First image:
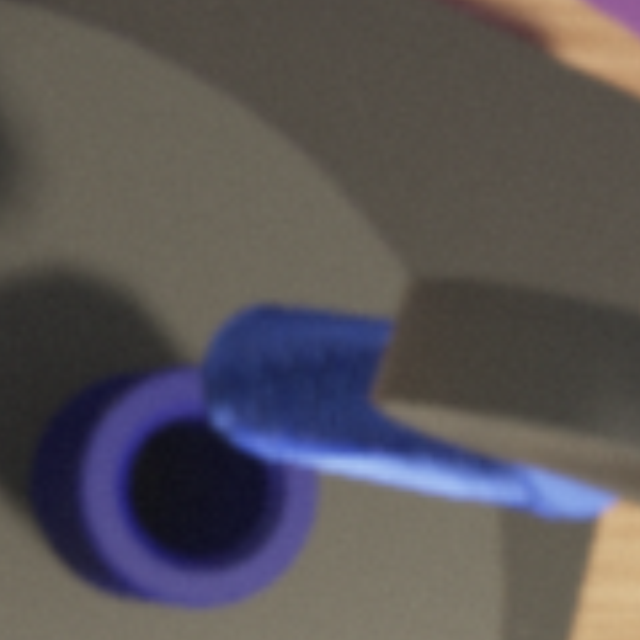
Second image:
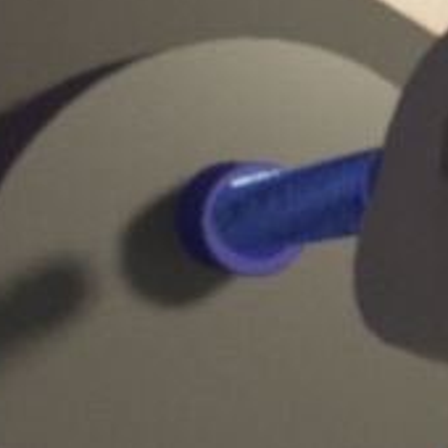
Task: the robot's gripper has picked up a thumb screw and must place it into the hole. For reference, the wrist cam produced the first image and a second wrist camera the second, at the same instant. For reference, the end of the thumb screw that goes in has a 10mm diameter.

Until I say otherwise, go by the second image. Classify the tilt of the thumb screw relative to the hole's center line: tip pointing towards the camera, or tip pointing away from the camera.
towards
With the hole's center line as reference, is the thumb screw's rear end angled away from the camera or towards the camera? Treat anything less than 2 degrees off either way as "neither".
away
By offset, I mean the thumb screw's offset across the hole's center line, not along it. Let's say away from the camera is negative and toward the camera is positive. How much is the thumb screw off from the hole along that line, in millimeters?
+7.3 mm
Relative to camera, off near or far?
Near
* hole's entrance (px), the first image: [203, 486]
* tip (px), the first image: [264, 377]
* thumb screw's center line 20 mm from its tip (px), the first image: [444, 408]
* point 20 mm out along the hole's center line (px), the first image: [319, 487]
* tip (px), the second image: [242, 217]
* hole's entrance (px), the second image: [259, 219]
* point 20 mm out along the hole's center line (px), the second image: [320, 226]
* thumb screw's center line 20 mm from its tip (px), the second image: [328, 200]
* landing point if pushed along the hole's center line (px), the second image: [211, 214]
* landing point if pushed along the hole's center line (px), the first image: [202, 383]
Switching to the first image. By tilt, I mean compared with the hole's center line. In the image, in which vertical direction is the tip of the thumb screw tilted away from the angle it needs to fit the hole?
Up
